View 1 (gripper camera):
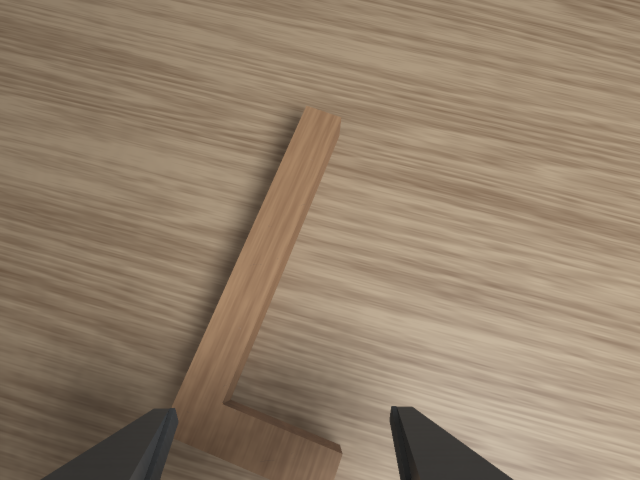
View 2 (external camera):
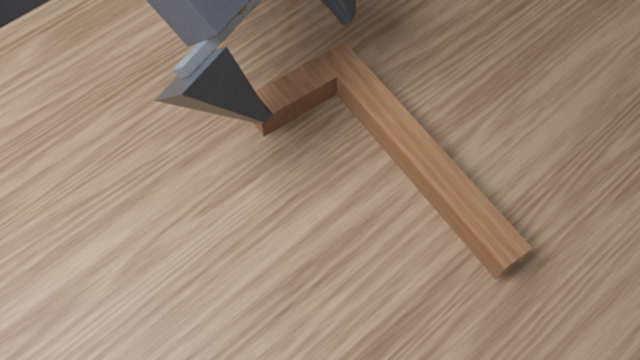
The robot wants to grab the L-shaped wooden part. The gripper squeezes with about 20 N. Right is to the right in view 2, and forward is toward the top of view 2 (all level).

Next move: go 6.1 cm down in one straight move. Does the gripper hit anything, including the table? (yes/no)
yes
